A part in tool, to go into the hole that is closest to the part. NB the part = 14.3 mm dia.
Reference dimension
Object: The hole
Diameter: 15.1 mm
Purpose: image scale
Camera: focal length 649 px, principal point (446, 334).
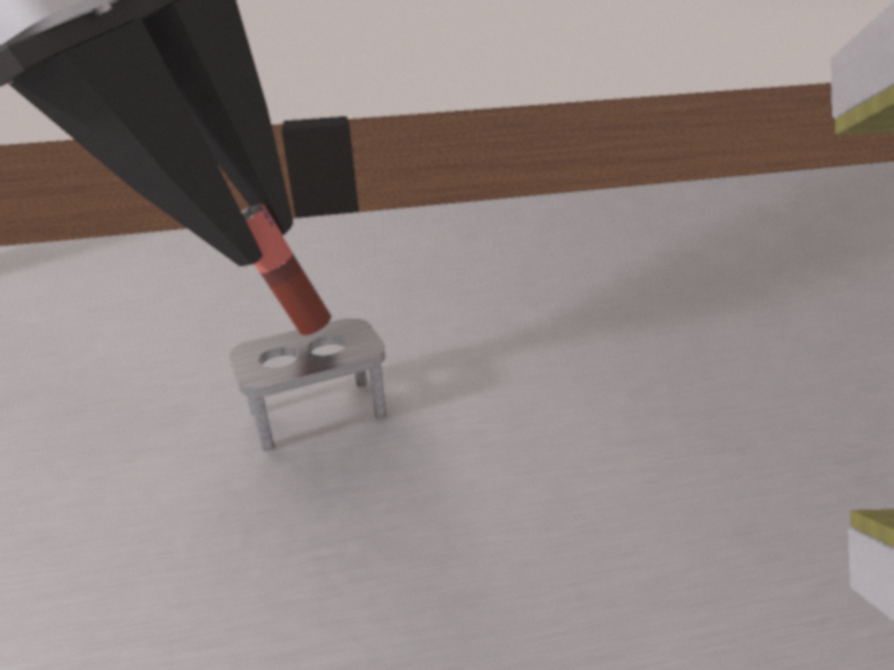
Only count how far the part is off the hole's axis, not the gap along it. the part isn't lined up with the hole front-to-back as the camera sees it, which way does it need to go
forward, toward the camera

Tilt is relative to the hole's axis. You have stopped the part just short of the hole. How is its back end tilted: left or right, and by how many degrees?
Left, 21°

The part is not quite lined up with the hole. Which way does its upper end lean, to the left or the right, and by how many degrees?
To the left, 21°

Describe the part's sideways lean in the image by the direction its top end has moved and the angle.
Left, 21°

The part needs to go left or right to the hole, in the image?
Right
